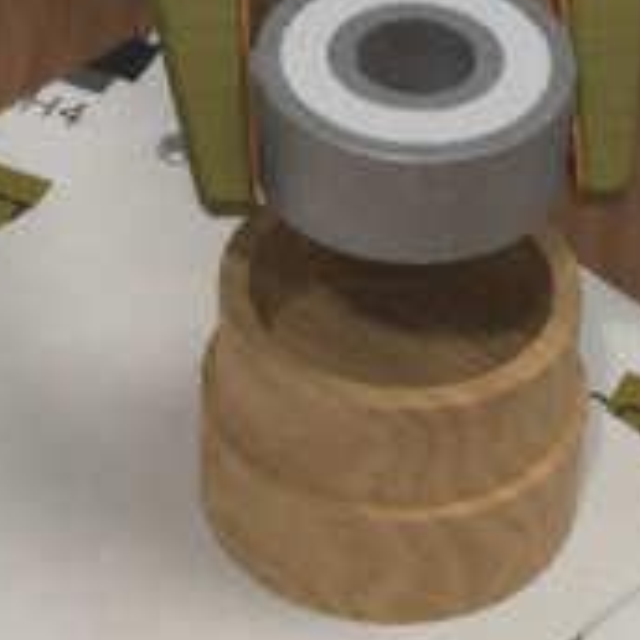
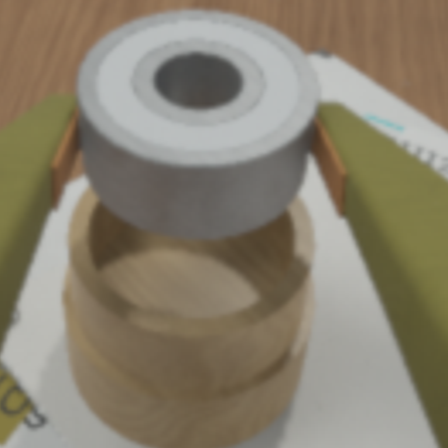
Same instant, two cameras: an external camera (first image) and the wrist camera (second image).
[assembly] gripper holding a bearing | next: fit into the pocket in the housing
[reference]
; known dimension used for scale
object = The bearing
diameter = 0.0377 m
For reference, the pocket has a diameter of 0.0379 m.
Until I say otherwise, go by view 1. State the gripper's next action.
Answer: It's lined up and straight, so guide it straight in.
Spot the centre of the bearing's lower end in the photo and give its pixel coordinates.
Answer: (408, 159)
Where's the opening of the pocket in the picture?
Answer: (400, 283)
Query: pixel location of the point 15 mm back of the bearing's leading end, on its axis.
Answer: (415, 60)
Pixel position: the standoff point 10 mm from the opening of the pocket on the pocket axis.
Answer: (404, 221)
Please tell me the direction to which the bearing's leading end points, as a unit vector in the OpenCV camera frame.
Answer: [-0.02, 0.76, 0.65]
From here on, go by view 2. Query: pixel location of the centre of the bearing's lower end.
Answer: (195, 152)
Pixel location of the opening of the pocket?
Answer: (191, 230)
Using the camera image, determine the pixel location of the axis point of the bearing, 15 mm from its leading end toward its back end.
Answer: (198, 83)
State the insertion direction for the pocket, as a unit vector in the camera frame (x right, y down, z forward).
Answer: [-0.03, 0.75, 0.66]
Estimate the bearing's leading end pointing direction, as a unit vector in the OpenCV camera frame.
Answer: [-0.03, 0.75, 0.66]
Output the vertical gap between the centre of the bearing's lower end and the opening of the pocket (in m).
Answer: 0.020 m
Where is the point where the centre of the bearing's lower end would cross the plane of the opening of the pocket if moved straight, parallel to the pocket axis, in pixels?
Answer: (191, 230)
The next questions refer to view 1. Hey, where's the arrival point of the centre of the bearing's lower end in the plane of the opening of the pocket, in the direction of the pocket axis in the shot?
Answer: (400, 283)
